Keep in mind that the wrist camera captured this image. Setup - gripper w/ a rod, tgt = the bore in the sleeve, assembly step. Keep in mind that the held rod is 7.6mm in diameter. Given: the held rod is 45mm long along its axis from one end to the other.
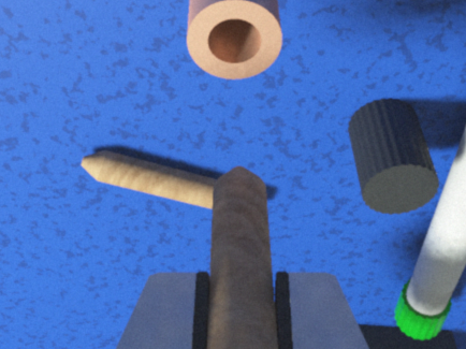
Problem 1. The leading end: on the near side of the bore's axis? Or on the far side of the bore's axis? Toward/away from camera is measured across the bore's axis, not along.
Far side

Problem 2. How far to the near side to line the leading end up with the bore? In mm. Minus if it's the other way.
13.9

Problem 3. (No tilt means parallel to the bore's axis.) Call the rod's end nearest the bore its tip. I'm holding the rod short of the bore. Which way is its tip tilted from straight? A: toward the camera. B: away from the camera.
B
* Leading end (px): (239, 171)
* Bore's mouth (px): (234, 41)
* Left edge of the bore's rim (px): (207, 42)
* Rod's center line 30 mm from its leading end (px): (242, 343)
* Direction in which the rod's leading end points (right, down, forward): [-0.02, -0.60, 0.80]
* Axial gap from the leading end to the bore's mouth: 13.0 mm
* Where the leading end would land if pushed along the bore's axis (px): (237, 112)
